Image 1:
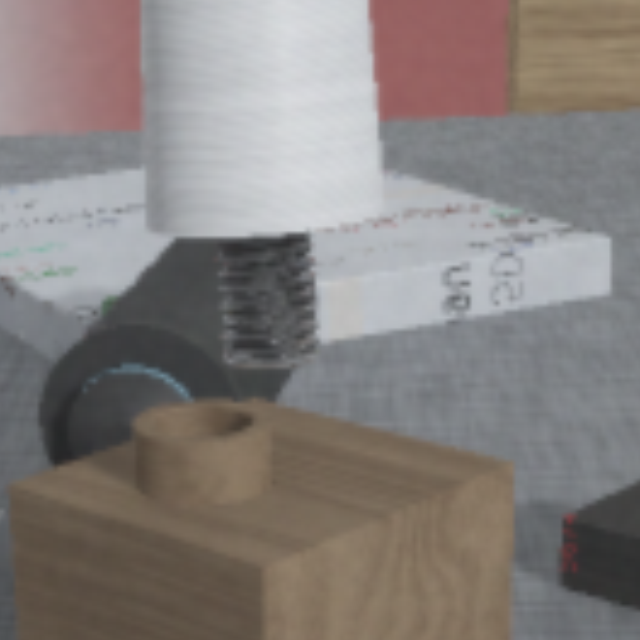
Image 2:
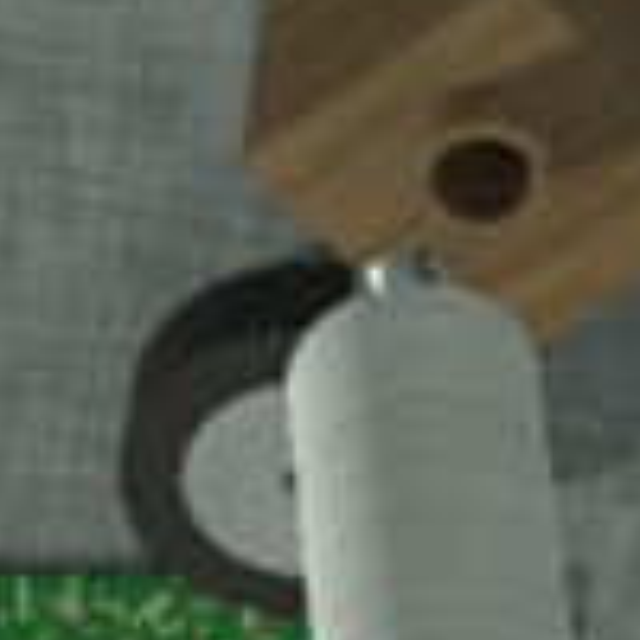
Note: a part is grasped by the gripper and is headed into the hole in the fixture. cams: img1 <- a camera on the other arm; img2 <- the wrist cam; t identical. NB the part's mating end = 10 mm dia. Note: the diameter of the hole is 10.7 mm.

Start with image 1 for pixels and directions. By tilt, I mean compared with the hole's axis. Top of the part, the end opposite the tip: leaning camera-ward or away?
Away
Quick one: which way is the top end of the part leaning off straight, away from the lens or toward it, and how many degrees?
Away from the lens, 5°
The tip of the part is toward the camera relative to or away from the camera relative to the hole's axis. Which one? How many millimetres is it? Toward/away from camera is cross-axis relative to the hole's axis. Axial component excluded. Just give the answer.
7 mm toward
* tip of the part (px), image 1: [271, 359]
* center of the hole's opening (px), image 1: [201, 420]
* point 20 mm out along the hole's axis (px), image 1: [195, 236]
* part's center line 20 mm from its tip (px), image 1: [261, 161]
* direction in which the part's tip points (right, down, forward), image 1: [0.09, 0.97, 0.24]
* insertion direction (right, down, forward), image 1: [0.07, 0.94, 0.32]
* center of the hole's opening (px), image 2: [484, 181]
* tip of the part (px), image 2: [401, 285]
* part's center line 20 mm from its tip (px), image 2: [417, 425]
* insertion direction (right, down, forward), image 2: [-0.01, -0.47, 0.88]
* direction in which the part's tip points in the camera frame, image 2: [-0.09, -0.45, 0.89]
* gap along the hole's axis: 9 mm
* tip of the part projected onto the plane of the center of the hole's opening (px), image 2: [402, 229]
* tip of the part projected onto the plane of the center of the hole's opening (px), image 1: [273, 440]
